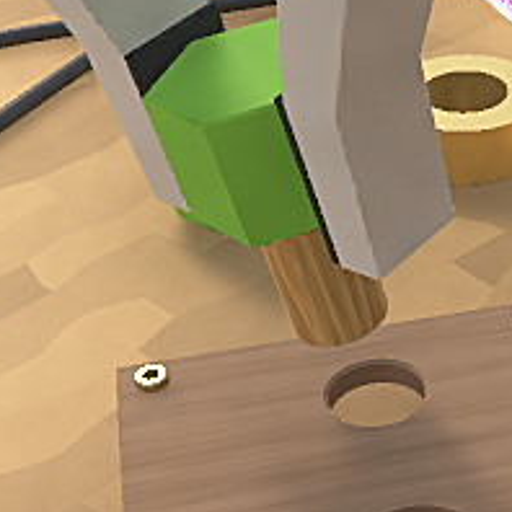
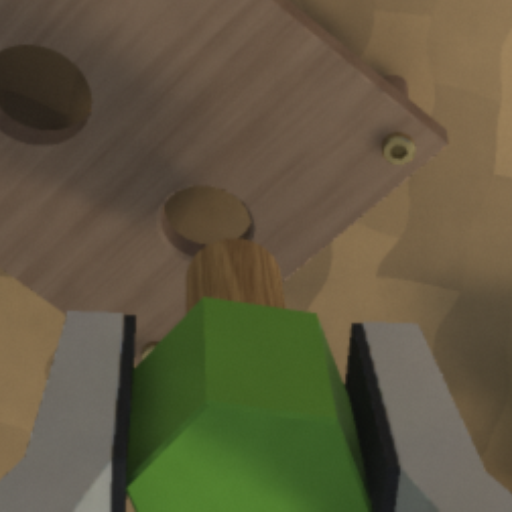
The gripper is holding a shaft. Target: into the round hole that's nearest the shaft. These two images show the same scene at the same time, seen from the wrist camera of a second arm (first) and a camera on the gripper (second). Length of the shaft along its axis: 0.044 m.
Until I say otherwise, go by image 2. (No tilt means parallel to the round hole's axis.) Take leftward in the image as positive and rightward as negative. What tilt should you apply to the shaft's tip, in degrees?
-7°

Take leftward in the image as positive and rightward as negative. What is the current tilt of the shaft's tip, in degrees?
7°

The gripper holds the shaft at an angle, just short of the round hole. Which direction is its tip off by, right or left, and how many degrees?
Left, 7 degrees

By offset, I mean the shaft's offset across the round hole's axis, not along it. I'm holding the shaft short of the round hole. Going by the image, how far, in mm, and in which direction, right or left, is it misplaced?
5.9 mm, right

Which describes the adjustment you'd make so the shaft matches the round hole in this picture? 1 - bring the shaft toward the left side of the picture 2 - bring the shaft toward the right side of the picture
1

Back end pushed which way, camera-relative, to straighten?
Away from the camera.
